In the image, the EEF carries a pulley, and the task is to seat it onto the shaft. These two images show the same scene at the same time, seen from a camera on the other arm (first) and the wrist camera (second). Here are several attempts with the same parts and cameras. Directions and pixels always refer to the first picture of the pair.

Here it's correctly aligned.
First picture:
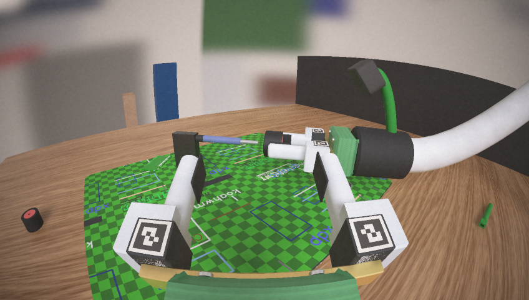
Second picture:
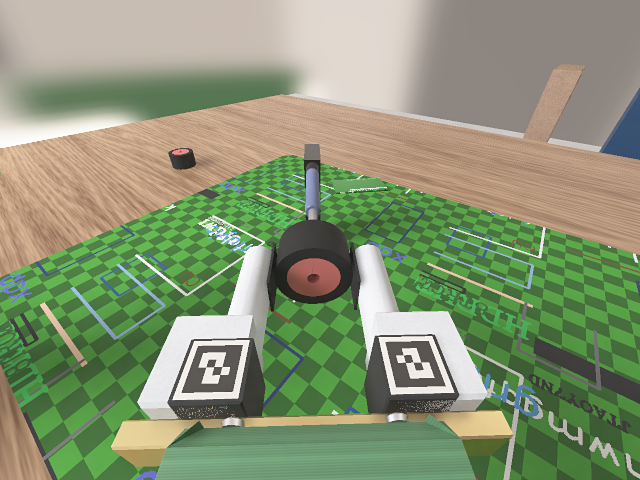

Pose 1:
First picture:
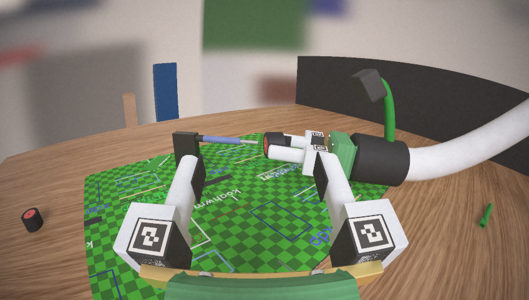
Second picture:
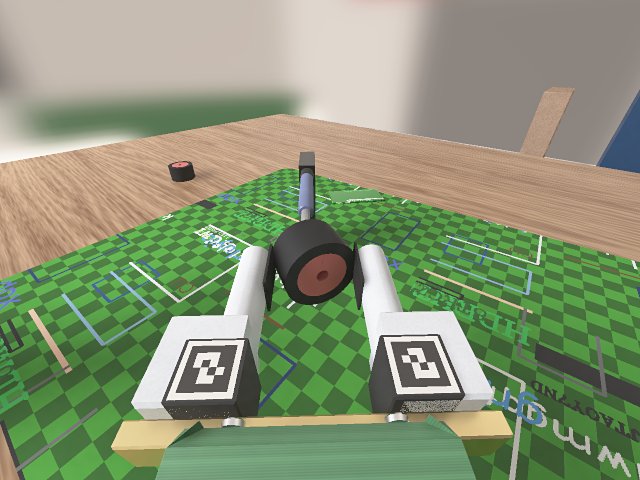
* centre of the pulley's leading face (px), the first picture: [265, 145]
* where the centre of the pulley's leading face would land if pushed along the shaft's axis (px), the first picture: [258, 144]

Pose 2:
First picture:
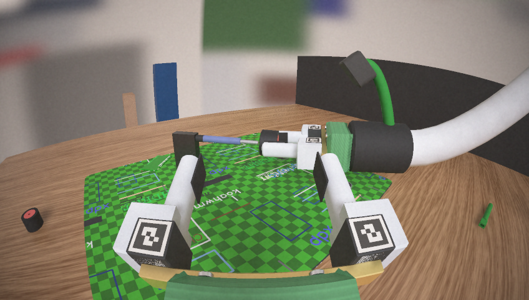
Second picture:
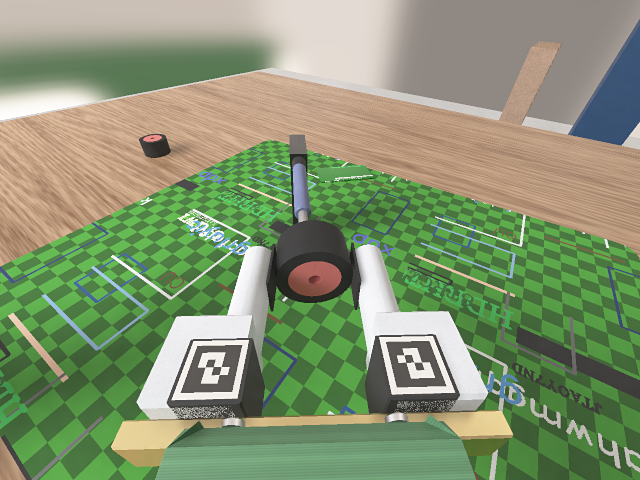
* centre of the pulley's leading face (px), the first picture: [261, 142]
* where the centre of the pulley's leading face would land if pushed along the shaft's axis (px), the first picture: [258, 142]

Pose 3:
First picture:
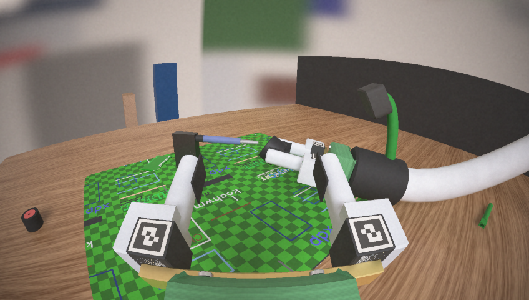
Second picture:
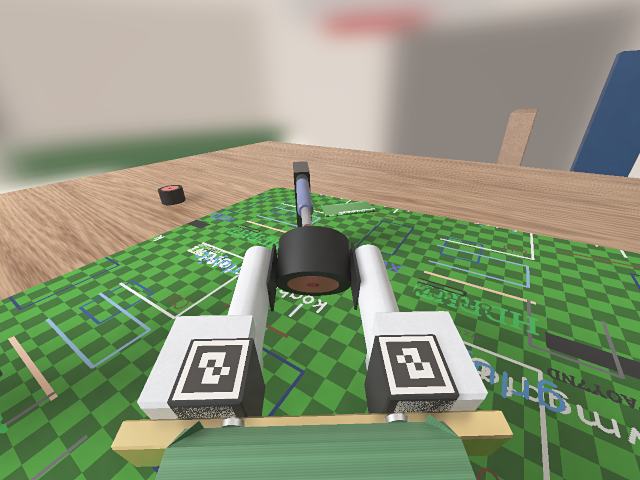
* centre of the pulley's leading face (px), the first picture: [266, 145]
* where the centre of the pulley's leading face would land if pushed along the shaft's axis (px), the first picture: [258, 144]

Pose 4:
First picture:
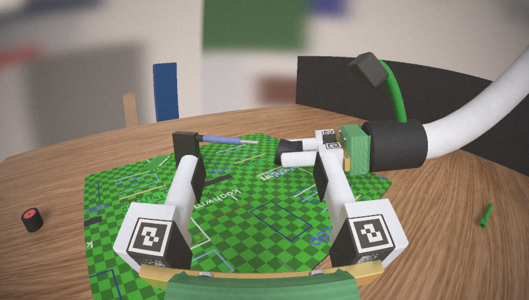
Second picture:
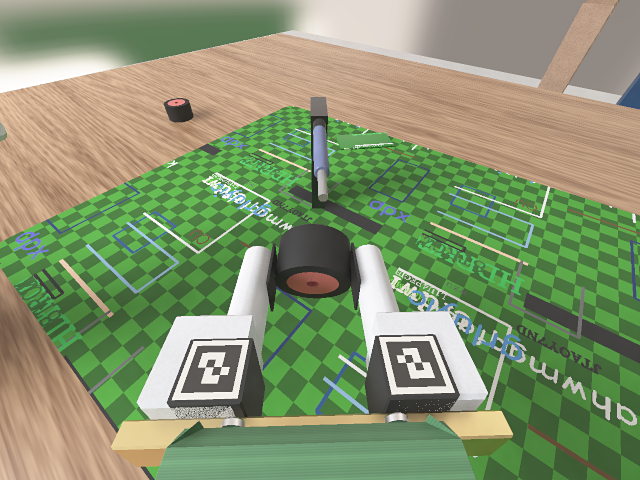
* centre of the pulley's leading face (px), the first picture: [277, 151]
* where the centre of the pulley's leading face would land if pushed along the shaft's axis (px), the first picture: [257, 149]

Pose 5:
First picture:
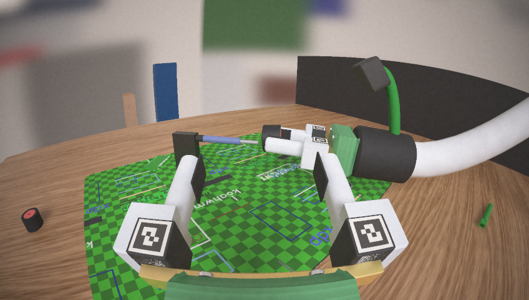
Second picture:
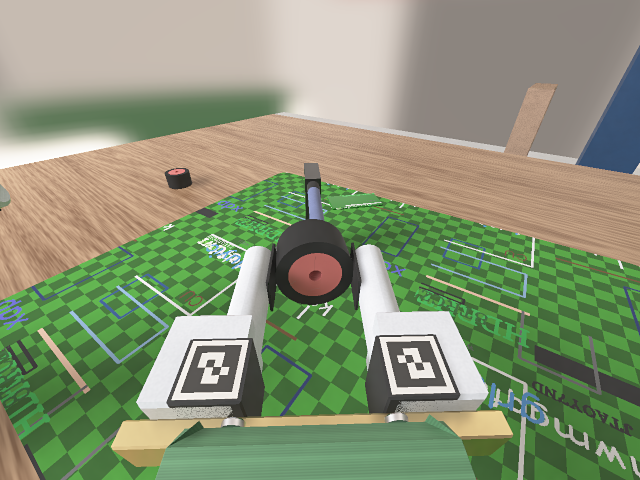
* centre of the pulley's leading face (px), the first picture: [263, 138]
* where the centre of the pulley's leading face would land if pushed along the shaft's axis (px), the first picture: [257, 137]
